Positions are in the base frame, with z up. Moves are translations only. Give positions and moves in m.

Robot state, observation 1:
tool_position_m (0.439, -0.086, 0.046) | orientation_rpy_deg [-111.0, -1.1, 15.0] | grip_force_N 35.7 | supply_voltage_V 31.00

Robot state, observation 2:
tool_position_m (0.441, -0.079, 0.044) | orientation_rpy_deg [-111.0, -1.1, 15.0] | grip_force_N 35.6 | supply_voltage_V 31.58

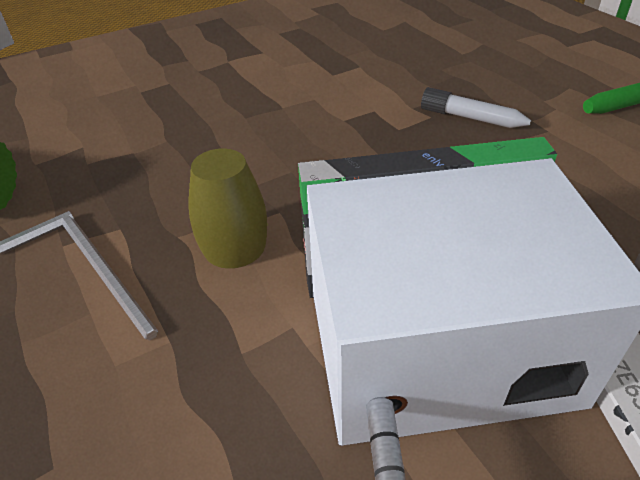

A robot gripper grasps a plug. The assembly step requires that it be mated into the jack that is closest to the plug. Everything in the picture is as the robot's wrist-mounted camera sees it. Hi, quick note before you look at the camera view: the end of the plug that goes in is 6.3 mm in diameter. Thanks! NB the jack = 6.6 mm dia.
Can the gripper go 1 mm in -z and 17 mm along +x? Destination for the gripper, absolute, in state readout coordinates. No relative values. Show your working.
Now at (0.441, -0.079, 0.044)
Move by (0.017, 0.000, -0.001)
x: 0.441 + 0.017 = 0.458
y: -0.079 + 0.000 = -0.079
z: 0.044 - 0.001 = 0.043
=> (0.458, -0.079, 0.043)

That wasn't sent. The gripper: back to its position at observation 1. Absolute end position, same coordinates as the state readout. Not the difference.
(0.439, -0.086, 0.046)
